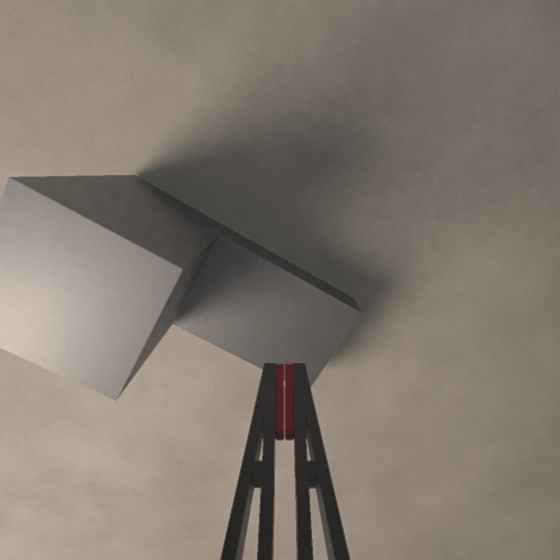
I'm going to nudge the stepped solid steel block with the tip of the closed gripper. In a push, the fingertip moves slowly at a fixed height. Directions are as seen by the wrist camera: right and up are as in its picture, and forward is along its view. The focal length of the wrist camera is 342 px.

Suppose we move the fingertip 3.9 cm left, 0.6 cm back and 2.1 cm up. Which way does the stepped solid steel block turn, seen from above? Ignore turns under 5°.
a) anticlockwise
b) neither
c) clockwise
b

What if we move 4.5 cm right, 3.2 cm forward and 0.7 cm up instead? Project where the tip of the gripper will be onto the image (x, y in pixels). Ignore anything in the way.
(398, 329)

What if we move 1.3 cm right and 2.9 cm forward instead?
(317, 348)

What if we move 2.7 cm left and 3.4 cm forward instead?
(215, 344)

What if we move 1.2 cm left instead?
(245, 368)
